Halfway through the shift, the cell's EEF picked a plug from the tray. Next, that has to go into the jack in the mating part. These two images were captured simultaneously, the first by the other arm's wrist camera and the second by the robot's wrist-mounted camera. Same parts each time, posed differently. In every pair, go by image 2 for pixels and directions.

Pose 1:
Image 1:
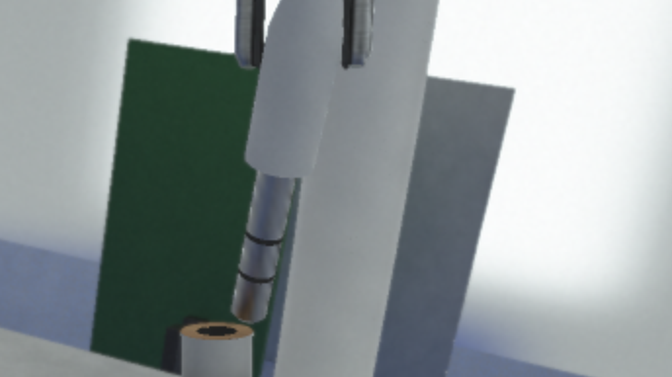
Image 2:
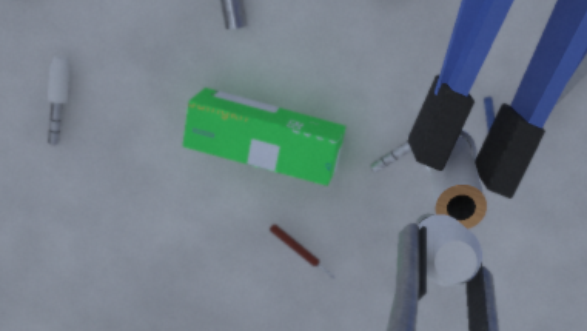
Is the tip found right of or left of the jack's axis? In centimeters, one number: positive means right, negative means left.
-0.9

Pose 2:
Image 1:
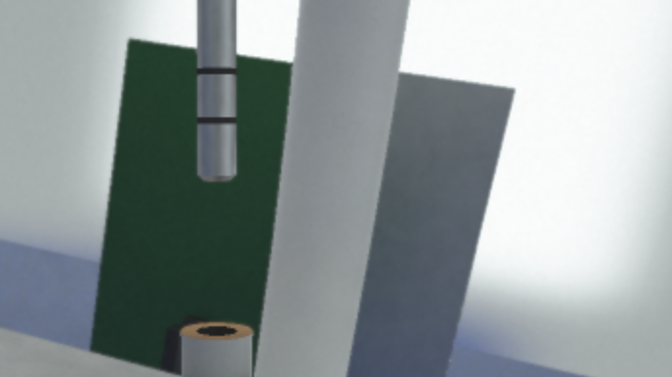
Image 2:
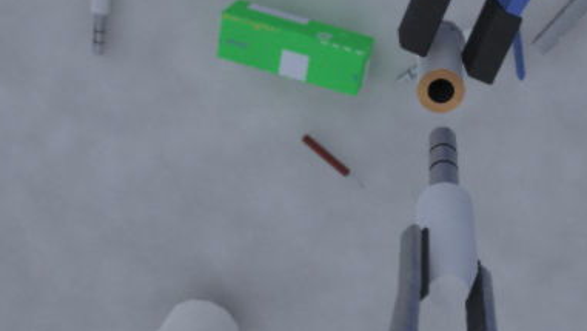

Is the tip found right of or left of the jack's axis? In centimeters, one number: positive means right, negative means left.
0.0

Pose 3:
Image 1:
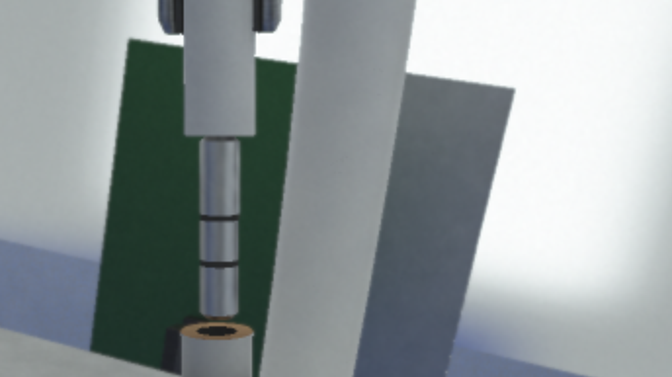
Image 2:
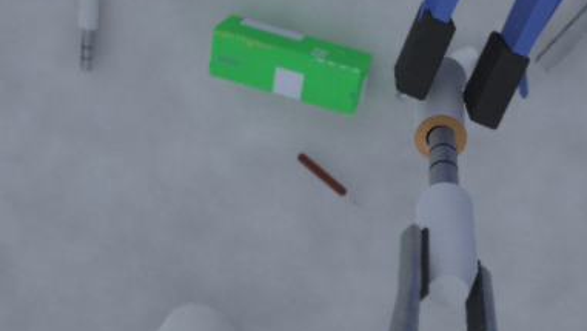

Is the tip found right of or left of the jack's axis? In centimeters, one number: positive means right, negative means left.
0.0

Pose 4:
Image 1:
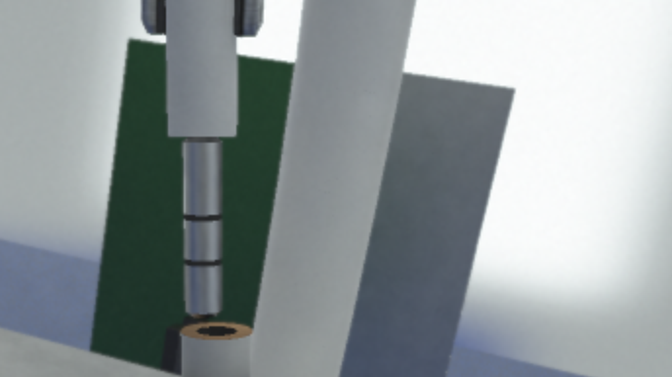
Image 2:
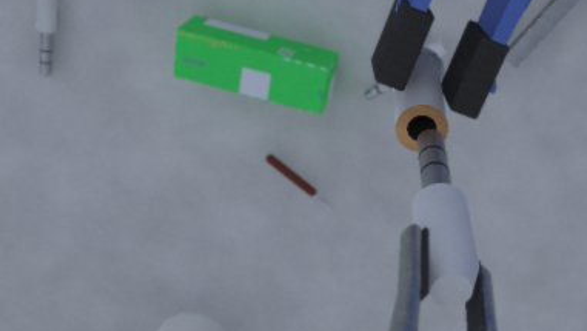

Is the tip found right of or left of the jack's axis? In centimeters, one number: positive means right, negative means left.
0.2
